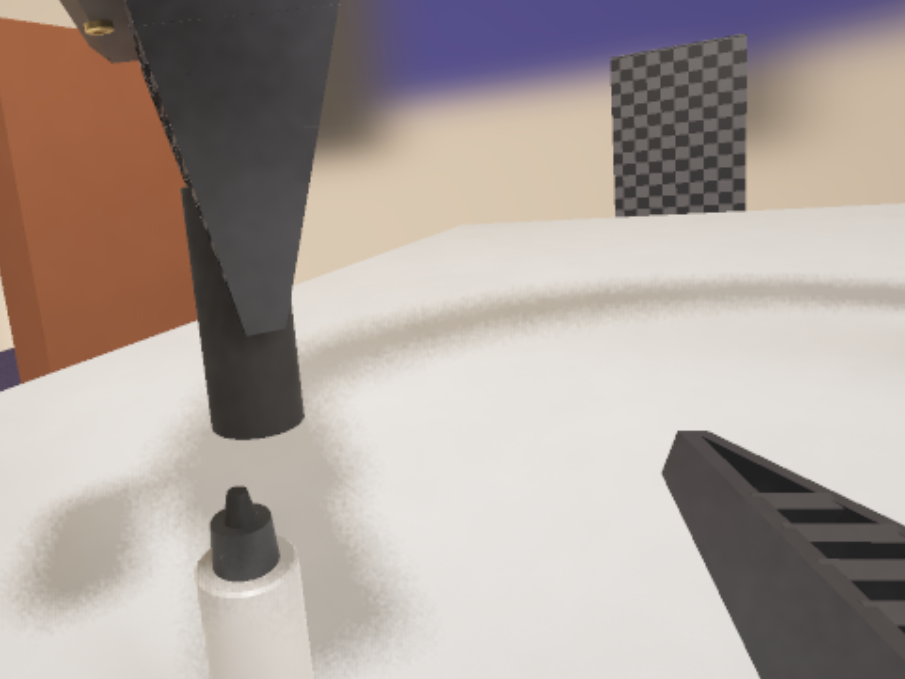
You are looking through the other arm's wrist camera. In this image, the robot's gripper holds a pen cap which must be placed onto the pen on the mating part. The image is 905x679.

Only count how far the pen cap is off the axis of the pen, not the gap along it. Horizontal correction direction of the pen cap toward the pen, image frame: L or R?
L
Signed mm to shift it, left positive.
5.4 mm
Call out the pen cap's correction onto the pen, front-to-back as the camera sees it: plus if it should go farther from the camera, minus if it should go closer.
+1.6 mm
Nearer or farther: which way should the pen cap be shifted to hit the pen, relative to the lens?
Farther
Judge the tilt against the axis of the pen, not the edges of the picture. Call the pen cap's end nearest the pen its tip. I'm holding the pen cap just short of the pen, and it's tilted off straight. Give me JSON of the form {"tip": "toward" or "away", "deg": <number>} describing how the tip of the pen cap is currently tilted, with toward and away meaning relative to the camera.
{"tip": "toward", "deg": 2}
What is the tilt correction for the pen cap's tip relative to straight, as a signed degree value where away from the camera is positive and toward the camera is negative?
+2°
